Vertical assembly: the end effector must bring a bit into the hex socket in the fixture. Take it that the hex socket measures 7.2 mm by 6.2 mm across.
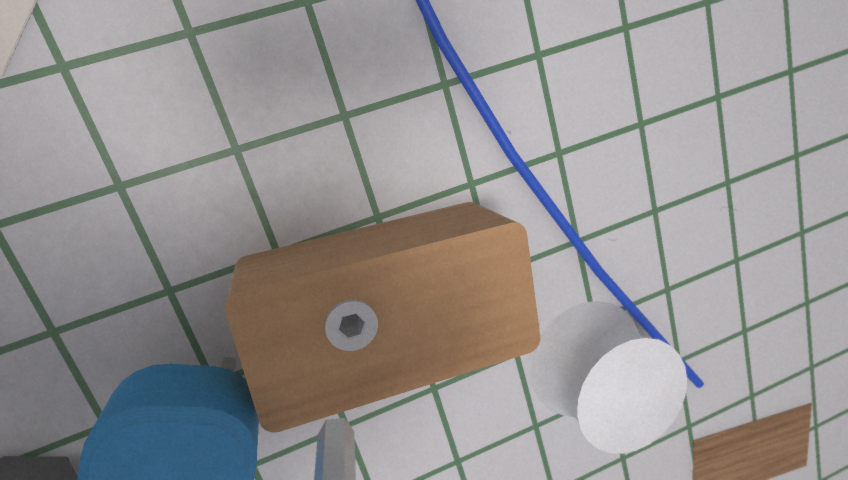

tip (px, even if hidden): x=336, y=431
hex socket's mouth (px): x=352, y=326
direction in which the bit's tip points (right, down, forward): [-0.15, -0.22, 0.96]
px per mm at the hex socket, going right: 3.8
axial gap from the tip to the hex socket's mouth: 41.7 mm
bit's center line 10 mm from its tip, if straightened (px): x=342, y=464
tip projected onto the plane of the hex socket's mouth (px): x=318, y=342
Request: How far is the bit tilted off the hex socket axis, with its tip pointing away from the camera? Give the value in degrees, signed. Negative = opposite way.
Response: +2
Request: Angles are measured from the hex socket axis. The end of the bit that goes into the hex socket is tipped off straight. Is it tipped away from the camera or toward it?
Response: away
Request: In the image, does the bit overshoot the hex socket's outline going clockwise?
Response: Yes.
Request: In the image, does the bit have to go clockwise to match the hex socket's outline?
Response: No.
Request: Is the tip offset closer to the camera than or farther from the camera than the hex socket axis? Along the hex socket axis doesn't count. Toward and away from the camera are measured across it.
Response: farther
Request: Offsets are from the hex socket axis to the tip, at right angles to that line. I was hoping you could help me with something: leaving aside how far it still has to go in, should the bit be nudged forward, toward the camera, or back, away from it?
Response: forward
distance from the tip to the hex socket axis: 9.6 mm
